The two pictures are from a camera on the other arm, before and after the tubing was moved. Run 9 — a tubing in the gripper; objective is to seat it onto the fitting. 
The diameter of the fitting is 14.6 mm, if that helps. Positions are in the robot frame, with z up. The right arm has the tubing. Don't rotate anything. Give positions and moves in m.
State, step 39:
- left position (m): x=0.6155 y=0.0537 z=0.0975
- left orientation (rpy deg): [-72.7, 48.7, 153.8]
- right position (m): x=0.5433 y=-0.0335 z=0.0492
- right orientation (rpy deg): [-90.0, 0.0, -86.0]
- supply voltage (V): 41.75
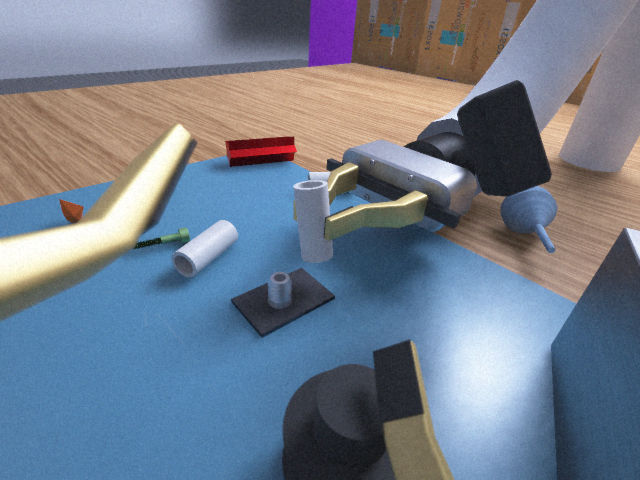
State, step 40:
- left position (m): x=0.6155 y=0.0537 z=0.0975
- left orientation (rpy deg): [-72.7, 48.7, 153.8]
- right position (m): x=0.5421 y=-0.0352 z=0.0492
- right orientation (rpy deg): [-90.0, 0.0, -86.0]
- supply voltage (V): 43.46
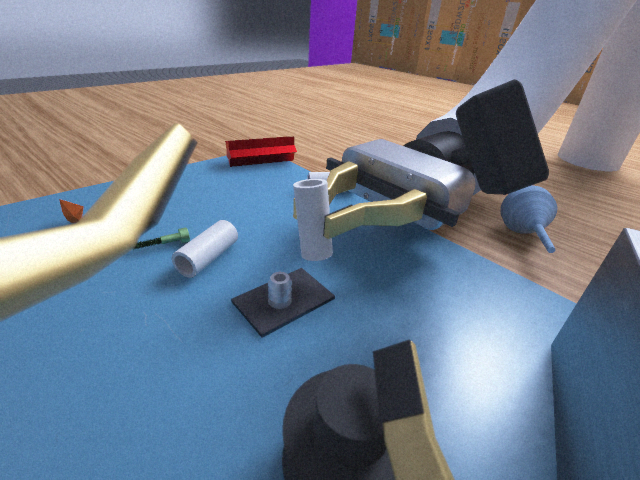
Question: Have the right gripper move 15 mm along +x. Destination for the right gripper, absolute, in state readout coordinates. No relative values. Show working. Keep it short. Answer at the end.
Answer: Now at x=0.5421 y=-0.0352 z=0.0492
Move by x=0.0150 y=0.0000 z=0.0000
x: 0.5421 + 0.0150 = 0.5571
y: -0.0352 + 0.0000 = -0.0352
z: 0.0492 + 0.0000 = 0.0492
Answer: x=0.5571 y=-0.0352 z=0.0492
